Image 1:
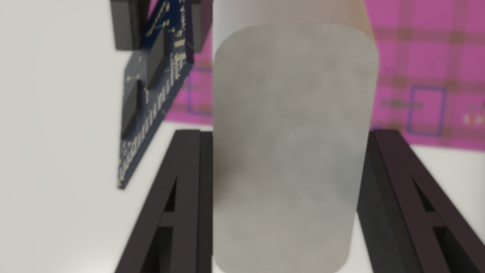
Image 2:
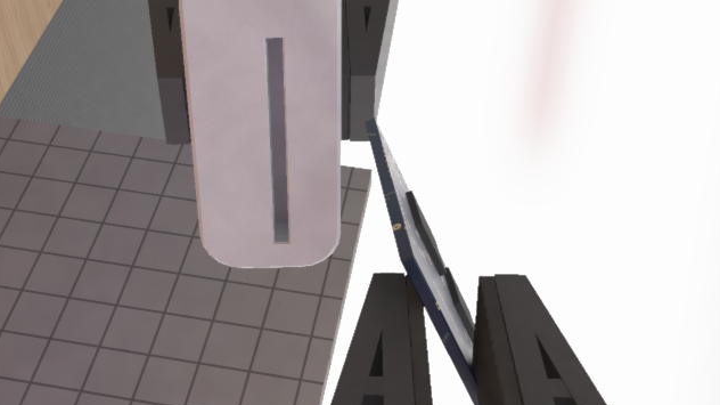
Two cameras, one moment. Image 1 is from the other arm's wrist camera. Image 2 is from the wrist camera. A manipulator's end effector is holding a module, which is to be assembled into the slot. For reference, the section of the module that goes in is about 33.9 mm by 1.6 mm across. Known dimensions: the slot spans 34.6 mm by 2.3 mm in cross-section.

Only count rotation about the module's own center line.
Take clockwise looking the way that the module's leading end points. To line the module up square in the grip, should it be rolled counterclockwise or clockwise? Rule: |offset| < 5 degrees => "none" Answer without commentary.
clockwise
